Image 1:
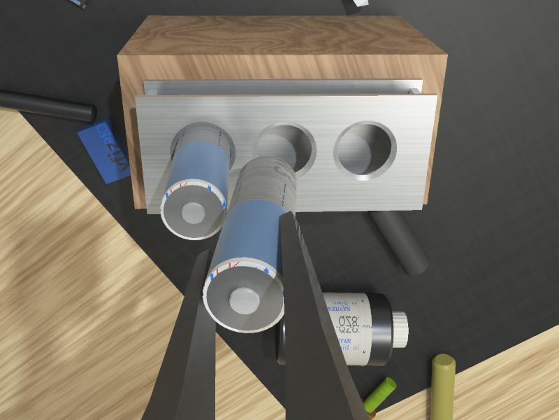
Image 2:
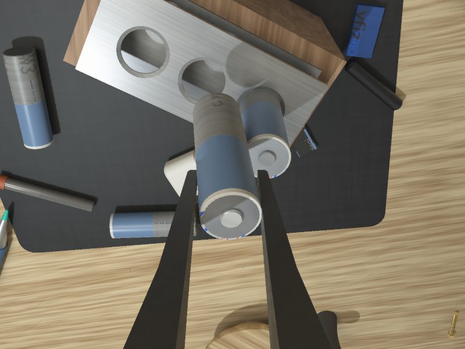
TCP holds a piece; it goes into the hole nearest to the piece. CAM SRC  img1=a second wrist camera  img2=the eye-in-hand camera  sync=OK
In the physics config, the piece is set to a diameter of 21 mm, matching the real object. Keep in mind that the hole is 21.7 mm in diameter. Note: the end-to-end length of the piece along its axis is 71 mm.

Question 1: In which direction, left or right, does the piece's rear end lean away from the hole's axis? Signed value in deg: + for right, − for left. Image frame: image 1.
-6

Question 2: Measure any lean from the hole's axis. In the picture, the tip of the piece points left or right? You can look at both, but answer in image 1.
right

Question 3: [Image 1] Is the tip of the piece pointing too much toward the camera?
No
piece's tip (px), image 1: [267, 183]
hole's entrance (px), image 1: [284, 152]
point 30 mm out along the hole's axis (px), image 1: [289, 185]
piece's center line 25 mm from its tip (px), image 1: [261, 216]
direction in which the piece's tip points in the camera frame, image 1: [0.06, -0.44, 0.89]
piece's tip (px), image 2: [216, 113]
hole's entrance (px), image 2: [203, 82]
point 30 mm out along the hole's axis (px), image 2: [200, 108]
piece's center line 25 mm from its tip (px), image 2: [220, 143]
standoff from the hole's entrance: 2.8 cm
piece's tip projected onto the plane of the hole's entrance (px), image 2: [217, 88]
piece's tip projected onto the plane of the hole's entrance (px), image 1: [265, 152]
